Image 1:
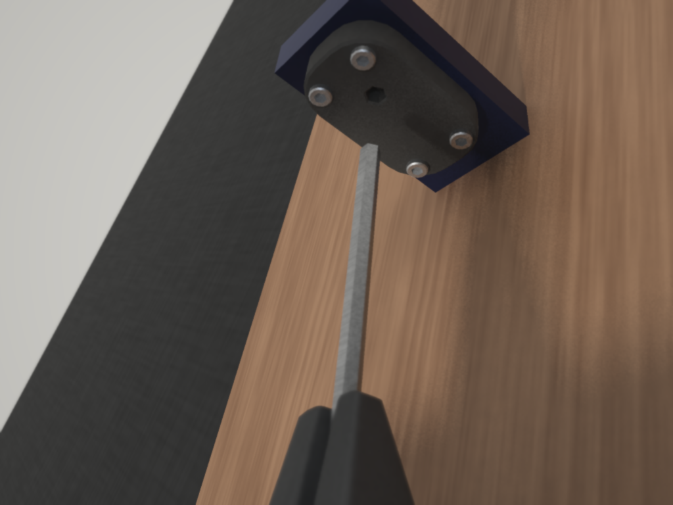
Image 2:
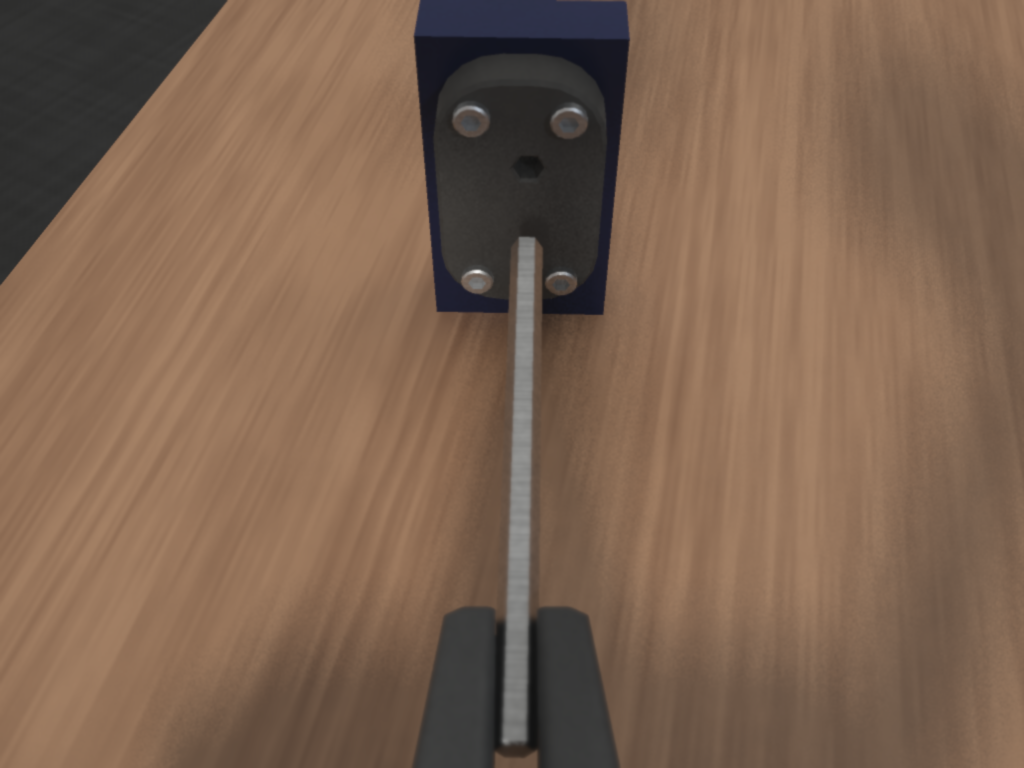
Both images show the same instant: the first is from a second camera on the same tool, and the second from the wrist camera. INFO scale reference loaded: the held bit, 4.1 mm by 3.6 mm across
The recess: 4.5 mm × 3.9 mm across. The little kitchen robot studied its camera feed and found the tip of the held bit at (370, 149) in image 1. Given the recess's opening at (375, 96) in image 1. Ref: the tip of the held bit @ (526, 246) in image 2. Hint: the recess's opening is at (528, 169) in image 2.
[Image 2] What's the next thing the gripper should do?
It's lined up and straight, so guide it straight in.
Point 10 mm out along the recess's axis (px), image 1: (372, 127)
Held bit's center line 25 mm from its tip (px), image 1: (361, 250)
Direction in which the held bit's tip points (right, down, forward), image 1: [0.10, -0.79, 0.61]
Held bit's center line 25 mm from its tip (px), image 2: (523, 390)
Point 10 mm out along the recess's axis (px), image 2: (527, 214)
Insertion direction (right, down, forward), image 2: [0.03, -0.76, 0.65]
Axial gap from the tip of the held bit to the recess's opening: 16.4 mm
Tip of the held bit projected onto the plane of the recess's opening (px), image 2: (529, 169)
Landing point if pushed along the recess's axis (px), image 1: (376, 95)
